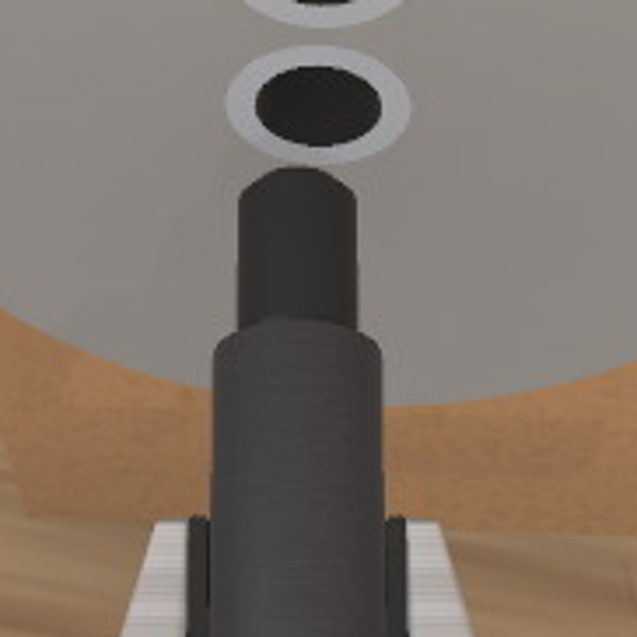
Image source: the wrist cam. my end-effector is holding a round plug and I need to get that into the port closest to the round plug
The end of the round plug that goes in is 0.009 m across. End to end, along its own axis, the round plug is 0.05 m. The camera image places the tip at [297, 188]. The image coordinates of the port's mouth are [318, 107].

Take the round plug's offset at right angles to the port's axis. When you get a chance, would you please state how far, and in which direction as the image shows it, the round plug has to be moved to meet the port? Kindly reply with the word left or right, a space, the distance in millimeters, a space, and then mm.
right 1.3 mm
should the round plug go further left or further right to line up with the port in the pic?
further right
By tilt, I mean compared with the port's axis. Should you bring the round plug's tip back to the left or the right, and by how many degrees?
The right, 2.0°
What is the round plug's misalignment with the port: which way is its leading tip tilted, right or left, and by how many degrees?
Left, 2.0 degrees
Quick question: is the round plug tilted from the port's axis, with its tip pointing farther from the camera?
No
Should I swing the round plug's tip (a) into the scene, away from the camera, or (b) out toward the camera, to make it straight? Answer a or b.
a
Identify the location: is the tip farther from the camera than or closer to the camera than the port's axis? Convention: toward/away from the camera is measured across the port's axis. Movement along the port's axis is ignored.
Farther
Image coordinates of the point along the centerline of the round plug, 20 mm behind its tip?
[297, 433]
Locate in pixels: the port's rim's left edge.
[254, 104]
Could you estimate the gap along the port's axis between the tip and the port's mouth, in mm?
5.1
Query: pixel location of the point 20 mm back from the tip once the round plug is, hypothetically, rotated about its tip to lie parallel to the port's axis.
[288, 422]
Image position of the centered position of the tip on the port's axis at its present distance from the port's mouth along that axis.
[316, 163]
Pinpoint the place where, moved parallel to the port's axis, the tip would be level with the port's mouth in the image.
[299, 132]
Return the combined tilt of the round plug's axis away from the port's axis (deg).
5.6
